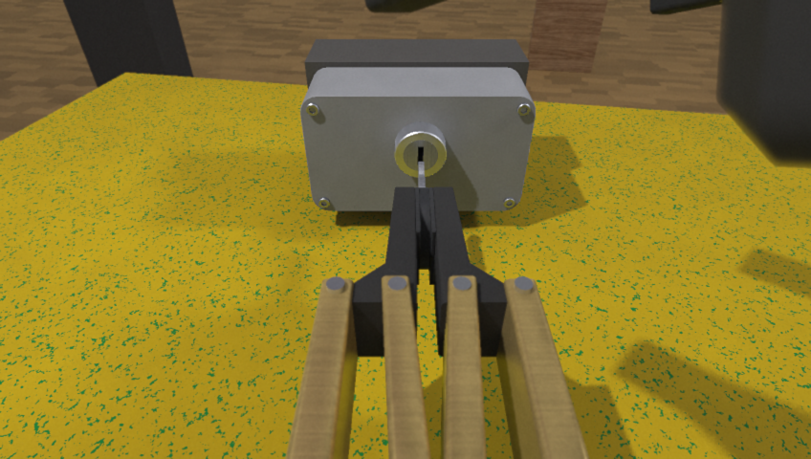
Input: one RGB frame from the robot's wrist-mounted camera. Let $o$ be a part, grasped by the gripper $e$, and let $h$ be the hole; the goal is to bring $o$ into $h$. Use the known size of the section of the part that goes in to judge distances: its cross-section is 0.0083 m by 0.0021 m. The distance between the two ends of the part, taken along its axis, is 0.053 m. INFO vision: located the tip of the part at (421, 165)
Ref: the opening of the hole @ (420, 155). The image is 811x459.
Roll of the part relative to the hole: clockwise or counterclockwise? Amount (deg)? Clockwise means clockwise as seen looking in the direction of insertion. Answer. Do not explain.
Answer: 0°
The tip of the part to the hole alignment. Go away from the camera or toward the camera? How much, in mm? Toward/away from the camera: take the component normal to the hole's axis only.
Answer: 0 mm
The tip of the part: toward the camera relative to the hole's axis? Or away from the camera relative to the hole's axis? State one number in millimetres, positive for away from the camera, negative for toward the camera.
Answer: 0
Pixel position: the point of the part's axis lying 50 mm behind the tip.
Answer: (424, 247)
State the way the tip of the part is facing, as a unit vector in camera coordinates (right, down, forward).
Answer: [0.00, -0.61, 0.79]
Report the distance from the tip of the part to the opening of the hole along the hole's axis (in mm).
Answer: 8 mm
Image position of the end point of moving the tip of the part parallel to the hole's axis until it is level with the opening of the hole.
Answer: (420, 155)
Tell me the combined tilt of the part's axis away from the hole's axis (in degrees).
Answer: 0°
